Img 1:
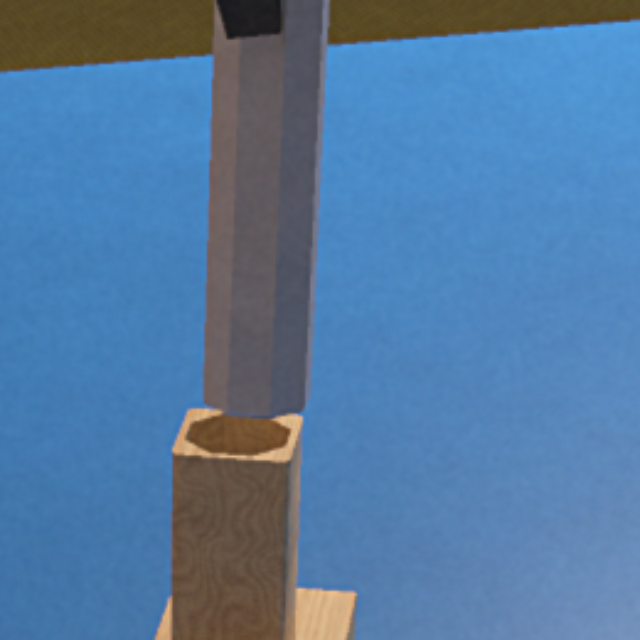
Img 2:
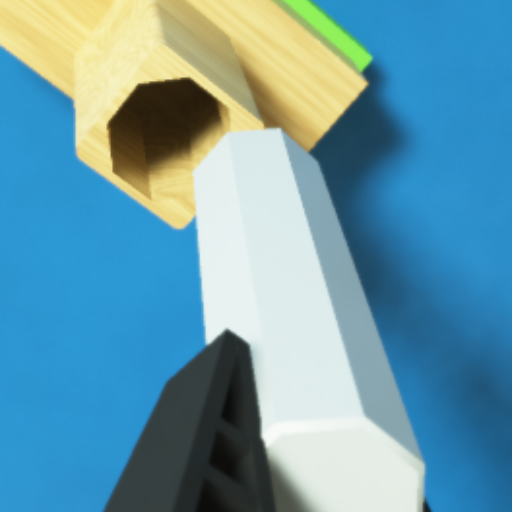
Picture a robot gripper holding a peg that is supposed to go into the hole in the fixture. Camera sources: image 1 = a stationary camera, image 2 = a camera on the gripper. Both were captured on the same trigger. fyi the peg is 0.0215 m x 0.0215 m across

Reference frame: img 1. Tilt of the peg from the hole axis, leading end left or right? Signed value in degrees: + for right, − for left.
-1
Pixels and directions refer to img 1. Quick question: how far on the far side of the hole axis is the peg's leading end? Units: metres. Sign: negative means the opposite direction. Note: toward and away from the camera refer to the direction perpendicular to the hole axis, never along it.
-0.0142
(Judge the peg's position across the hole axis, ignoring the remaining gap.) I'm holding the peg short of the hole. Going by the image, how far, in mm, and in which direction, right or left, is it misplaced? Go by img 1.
3.8 mm, right
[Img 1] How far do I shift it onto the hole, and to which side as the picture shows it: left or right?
3.8 mm to the left
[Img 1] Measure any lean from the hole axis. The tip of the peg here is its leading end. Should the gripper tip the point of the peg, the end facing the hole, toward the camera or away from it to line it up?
Away from it
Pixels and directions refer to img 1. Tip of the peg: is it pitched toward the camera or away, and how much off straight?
Toward, 5°
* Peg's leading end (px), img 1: [256, 402]
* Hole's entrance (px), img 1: [238, 434]
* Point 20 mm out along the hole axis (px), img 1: [240, 348]
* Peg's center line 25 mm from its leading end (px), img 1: [261, 287]
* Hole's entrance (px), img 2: [170, 141]
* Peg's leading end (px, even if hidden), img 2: [256, 189]
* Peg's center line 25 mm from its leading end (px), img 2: [267, 243]
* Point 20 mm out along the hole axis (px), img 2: [179, 183]
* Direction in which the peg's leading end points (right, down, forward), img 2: [-0.02, -0.53, 0.85]
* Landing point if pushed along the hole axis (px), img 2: [246, 161]
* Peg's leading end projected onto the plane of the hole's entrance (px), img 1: [255, 461]
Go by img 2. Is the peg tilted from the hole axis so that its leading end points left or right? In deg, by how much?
3° right
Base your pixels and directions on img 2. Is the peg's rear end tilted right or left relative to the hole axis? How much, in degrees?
3° left
